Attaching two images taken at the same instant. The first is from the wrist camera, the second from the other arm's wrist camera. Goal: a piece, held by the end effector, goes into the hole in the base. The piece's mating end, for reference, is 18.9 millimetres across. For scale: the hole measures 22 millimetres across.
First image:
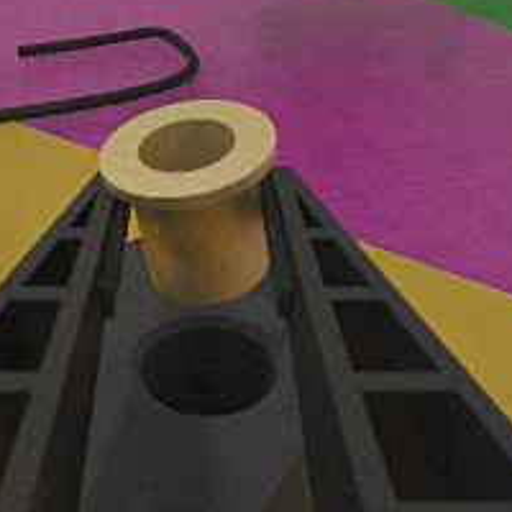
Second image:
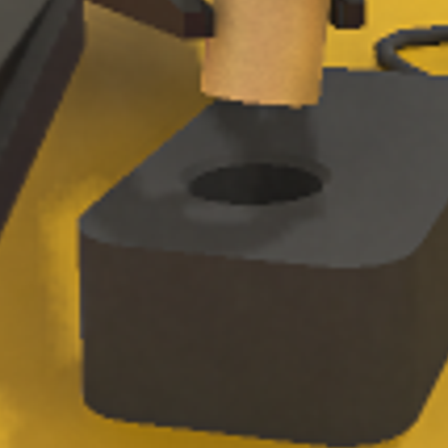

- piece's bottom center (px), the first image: (209, 262)
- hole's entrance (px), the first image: (208, 360)
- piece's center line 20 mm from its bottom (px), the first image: (189, 157)
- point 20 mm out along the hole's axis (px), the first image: (209, 253)
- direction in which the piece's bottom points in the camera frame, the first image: [0.16, 0.84, 0.53]
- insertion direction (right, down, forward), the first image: [0.00, 0.91, 0.41]
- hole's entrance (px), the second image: (255, 177)
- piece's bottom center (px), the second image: (259, 95)
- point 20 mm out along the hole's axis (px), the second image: (254, 60)
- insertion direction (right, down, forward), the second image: [-0.02, 0.97, 0.22]
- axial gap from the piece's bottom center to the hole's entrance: 15 mm
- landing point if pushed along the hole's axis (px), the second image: (260, 187)
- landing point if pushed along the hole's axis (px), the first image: (208, 342)
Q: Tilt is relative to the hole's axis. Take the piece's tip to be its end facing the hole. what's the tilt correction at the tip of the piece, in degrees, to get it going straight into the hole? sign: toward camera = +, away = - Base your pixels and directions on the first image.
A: +8°
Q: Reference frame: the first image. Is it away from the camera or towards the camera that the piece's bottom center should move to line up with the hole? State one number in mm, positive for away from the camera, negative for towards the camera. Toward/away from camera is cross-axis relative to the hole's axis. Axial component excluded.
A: -5
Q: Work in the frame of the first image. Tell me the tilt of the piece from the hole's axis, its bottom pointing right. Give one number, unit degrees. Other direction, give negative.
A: 9
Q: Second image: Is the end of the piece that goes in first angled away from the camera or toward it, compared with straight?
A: toward
